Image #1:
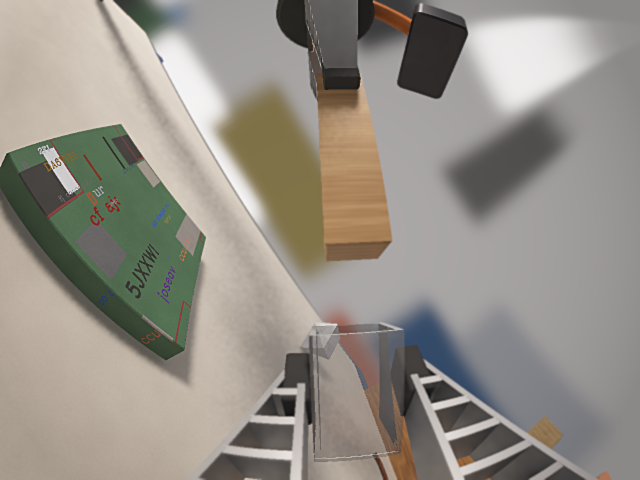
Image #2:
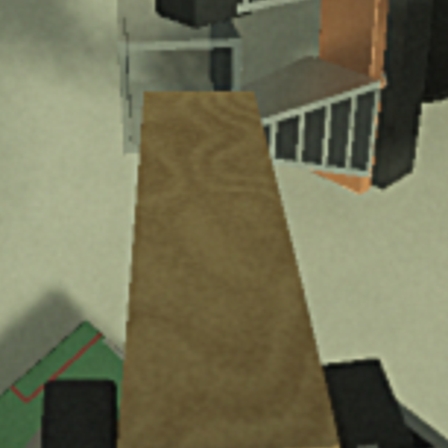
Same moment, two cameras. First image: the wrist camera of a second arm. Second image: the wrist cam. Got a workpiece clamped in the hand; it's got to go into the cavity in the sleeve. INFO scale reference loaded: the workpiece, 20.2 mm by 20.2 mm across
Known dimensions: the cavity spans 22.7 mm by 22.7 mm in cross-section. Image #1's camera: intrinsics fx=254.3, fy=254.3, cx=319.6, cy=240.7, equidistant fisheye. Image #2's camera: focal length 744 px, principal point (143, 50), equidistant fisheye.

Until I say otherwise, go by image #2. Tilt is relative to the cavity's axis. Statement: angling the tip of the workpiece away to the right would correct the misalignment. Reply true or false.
false

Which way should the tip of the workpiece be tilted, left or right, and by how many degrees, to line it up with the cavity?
Left, 4 degrees

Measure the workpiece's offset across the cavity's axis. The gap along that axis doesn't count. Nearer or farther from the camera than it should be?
nearer

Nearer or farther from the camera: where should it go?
farther
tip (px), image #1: (355, 253)
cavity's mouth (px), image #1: (351, 328)
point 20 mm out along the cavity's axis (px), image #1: (349, 267)
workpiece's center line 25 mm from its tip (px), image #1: (349, 186)
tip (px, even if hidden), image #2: (197, 138)
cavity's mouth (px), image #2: (181, 97)
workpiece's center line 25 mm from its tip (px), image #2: (203, 210)
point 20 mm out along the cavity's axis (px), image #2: (190, 138)
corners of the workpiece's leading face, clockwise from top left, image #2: (147, 92), (249, 92), (244, 181), (148, 181)
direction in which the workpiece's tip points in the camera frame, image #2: [0.03, -0.35, 0.94]
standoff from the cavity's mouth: 24.5 mm
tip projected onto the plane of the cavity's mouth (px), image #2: (185, 88)
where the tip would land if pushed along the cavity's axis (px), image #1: (358, 328)

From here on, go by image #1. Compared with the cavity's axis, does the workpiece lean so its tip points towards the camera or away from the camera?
towards
